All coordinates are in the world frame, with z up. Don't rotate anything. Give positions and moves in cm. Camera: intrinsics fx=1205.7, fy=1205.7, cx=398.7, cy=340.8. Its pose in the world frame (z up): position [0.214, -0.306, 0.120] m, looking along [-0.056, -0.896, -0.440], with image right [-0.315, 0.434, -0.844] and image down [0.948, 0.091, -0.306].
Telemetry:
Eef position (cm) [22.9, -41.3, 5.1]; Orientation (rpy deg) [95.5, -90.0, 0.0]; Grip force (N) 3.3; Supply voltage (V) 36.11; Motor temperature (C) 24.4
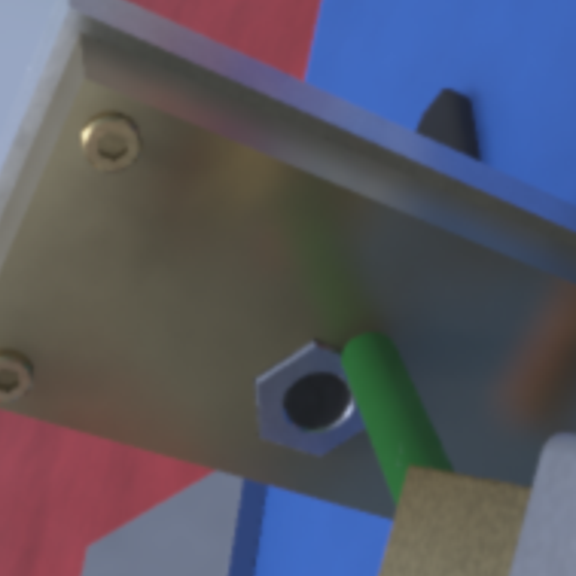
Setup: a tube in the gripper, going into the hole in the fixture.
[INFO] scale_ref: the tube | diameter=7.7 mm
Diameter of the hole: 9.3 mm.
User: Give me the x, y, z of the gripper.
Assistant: [22.9, -41.3, 5.1]

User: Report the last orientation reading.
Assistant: [95.5, -90.0, 0.0]
